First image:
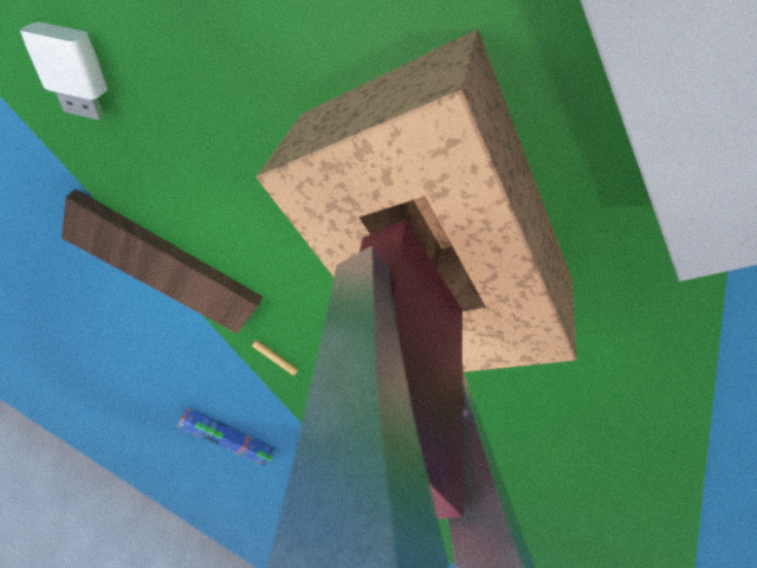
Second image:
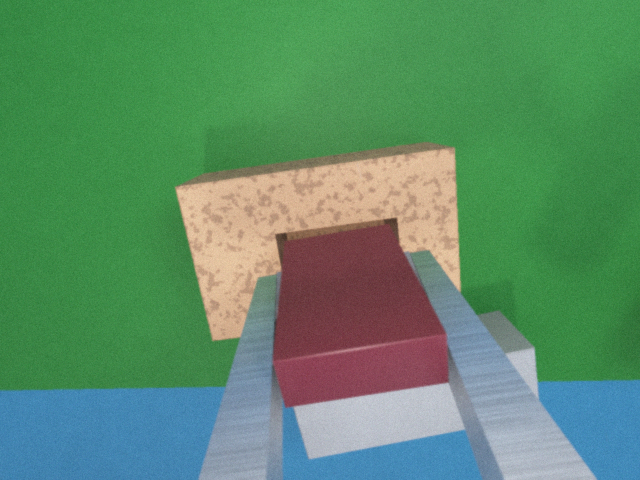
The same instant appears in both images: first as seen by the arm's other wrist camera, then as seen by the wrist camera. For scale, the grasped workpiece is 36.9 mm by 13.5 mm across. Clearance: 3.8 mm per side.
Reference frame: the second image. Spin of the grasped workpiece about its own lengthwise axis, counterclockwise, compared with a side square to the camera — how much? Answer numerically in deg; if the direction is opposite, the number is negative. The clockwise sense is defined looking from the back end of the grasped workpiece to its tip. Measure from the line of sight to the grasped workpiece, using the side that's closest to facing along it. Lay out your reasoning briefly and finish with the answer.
Across its tip, its midline runs from (288, 257) to (390, 240)
Square to the camera, that would run from (288, 259) to (390, 239)
So it's rolled about 2° clockwise
Answer: -2
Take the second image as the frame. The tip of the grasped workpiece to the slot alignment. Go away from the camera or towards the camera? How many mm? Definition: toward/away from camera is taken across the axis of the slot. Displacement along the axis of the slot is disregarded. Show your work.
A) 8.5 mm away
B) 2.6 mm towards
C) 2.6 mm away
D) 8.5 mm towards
The second image: tip at (339, 249), slot at (339, 253)
The first image: tip at (415, 275), slot at (425, 264)
Let g be the gap along the axis, d the offset away from the second image's camera, and s the offset to the right in the second image
s ≈ 0.2 mm
In the second image it looks -1.3 mm out along the axis: 0.32 g + 0.95 d = -1.3
In the first image it looks 3.7 mm out along the axis: 0.7 g - 0.44 d - 0.56 s = 3.7
Solving: g = 3.8 mm, d = -2.6 mm
Answer: C
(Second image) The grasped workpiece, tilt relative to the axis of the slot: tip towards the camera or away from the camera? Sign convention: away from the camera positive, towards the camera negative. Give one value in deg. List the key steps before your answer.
If it were straight, the grasped workpiece would be seen about 18° from end-on
It's seen about 26° from end-on
Its back end leans 26 - 18 = 8° away from the camera, so its tip points towards the camera
Answer: -8
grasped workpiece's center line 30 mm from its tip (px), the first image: (406, 354)
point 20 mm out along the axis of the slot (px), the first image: (412, 315)
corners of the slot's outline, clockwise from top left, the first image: (358, 217), (425, 195), (486, 307), (425, 318)
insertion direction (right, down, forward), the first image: [0.24, -0.71, 0.66]
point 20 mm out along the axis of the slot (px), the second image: (342, 273)
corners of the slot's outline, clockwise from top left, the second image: (275, 234), (397, 217), (401, 271), (284, 287)
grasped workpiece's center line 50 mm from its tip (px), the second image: (356, 338)
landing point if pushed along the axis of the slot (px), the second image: (338, 246)
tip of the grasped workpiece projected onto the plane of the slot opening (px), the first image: (417, 266)
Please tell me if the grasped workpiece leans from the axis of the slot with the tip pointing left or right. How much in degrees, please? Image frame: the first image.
left, 6°
